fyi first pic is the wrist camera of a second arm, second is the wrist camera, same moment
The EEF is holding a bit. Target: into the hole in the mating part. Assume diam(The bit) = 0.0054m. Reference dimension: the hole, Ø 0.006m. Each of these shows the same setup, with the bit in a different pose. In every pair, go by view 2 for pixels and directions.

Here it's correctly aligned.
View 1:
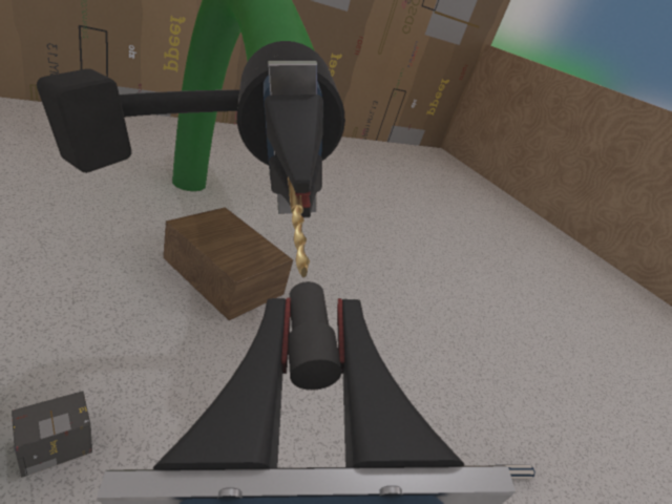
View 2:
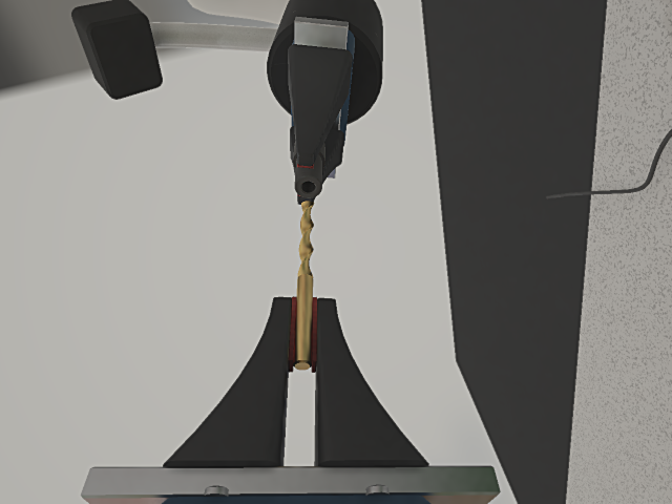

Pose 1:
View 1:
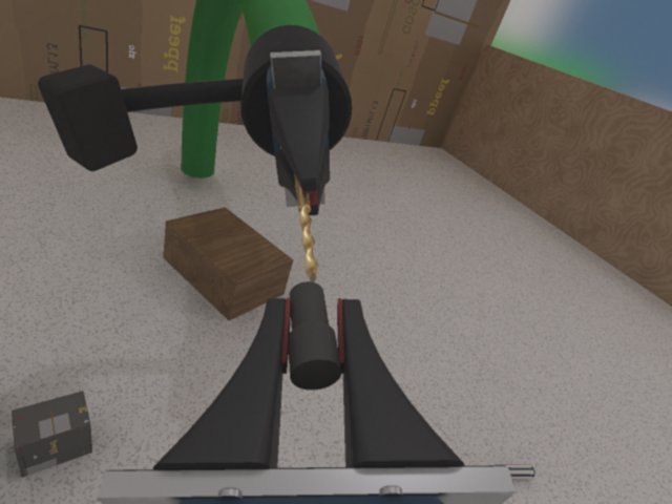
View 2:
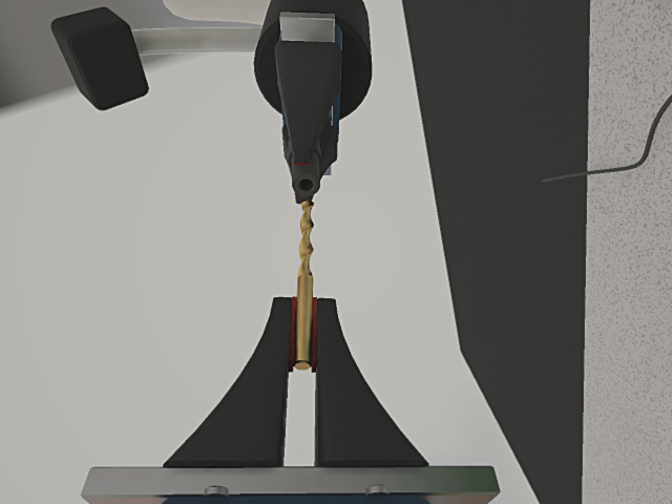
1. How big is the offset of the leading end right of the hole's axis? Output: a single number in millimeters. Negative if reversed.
0.3
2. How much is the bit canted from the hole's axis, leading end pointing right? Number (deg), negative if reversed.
3.2
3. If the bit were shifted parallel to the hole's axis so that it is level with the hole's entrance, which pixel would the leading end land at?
[307, 191]

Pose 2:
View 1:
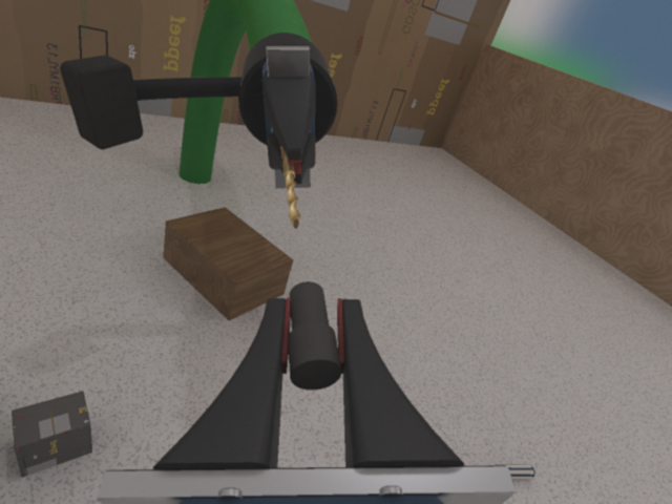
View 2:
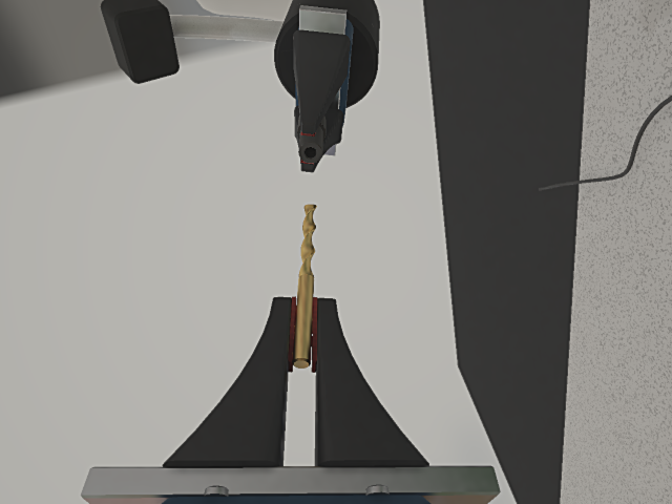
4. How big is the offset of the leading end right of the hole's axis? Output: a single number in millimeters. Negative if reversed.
1.0
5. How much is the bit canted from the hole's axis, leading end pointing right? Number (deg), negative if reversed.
0.6
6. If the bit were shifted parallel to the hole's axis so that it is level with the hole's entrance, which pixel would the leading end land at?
[312, 151]

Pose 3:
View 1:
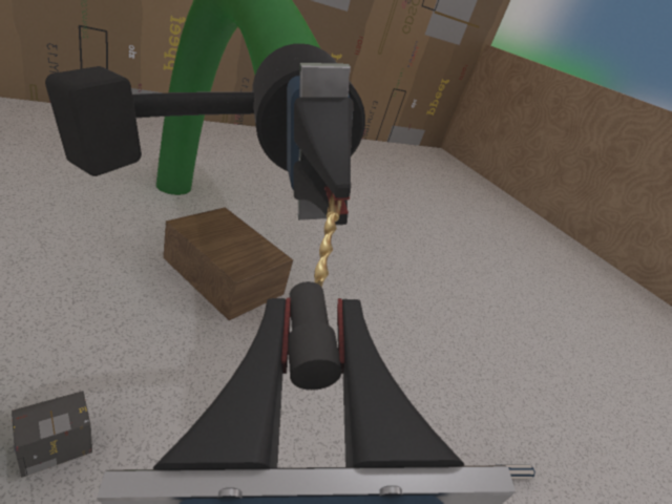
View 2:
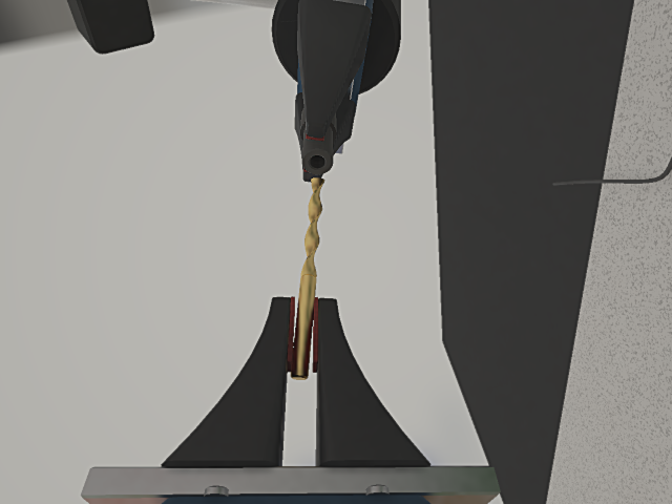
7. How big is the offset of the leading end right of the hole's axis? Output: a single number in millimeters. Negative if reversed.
0.4
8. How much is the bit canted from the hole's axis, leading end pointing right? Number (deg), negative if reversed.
3.1
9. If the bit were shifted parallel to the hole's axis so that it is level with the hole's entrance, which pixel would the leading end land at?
[318, 173]
